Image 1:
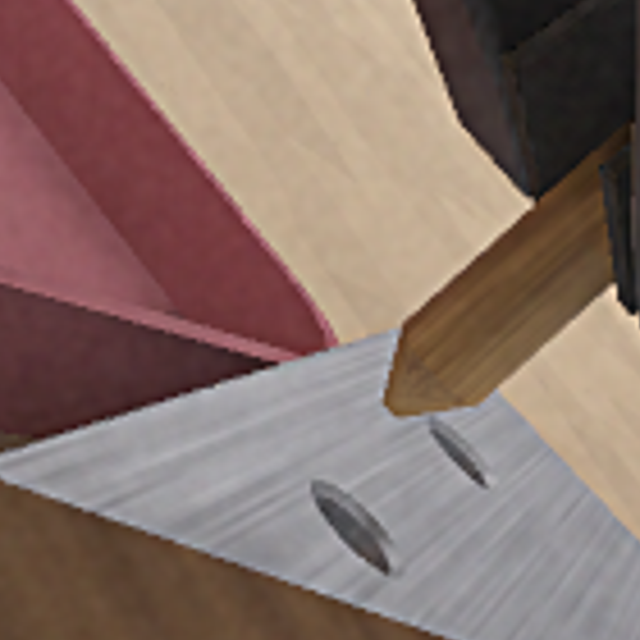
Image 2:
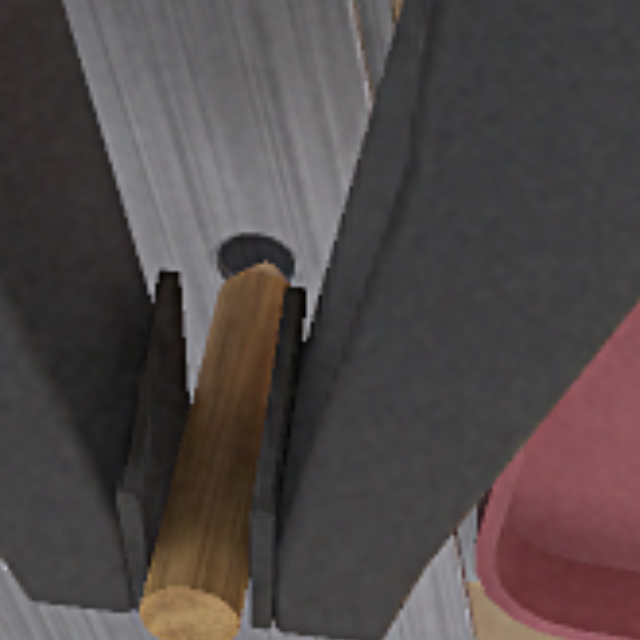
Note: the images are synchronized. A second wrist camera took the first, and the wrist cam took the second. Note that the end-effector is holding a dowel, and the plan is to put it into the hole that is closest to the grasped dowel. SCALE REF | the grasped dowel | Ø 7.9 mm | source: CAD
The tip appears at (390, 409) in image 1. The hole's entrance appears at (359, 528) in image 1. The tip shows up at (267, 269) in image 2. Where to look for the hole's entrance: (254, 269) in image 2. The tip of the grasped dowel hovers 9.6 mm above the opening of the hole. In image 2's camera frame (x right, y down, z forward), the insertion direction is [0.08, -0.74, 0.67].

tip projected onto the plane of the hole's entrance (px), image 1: (290, 503)
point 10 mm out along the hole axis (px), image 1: (457, 435)
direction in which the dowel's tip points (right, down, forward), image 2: [0.10, -0.74, 0.66]
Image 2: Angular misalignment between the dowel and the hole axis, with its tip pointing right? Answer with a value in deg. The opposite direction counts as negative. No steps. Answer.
1.2
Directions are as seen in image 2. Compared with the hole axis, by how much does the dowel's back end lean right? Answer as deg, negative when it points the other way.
-1.2
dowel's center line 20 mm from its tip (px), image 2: (233, 422)
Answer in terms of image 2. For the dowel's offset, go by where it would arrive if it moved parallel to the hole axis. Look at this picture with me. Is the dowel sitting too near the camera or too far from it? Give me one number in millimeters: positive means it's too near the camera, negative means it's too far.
+9 mm
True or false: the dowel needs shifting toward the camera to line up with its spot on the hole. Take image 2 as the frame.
False
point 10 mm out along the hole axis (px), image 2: (241, 337)
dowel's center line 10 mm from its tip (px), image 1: (496, 313)
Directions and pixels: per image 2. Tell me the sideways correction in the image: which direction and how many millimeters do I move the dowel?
Left, 1 mm
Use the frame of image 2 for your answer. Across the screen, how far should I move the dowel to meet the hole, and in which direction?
1 mm to the left
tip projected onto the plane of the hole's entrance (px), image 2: (279, 205)
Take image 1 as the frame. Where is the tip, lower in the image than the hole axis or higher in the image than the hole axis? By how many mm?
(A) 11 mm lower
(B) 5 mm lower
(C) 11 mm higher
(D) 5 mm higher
D
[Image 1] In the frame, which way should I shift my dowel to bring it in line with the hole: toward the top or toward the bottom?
bottom
